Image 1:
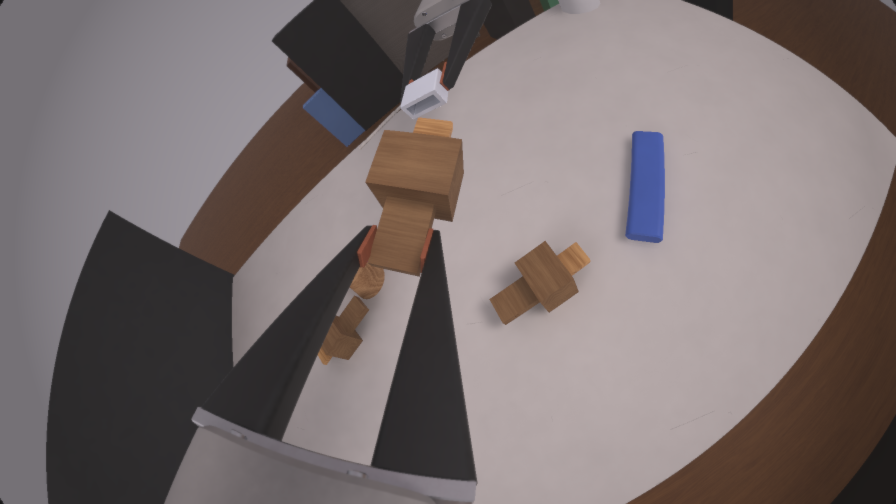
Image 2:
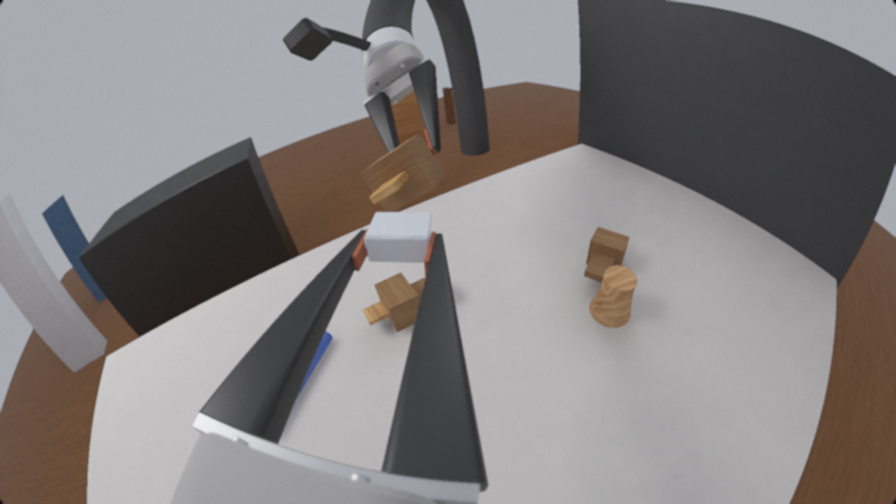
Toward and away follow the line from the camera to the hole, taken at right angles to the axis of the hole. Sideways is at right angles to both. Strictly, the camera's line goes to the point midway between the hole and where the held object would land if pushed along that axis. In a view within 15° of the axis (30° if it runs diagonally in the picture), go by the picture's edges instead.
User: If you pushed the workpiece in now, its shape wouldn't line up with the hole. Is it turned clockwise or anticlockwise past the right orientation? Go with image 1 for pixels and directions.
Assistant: It's turned clockwise past it.

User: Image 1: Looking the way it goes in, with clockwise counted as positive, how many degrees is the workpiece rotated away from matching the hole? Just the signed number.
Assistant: +33

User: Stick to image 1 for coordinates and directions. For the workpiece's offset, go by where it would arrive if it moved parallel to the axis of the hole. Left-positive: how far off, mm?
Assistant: -10.0 mm

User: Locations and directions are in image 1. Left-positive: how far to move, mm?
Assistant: 10.0 mm

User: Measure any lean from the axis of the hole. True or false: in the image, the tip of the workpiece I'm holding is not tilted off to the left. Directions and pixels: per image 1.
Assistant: True

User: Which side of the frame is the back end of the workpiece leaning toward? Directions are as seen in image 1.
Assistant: Left

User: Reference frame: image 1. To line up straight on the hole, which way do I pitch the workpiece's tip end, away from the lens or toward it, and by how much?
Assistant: Away from the lens, 9°

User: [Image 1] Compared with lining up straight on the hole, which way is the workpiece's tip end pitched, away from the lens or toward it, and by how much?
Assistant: Toward the lens, 9°

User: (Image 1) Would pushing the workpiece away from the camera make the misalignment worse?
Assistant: No
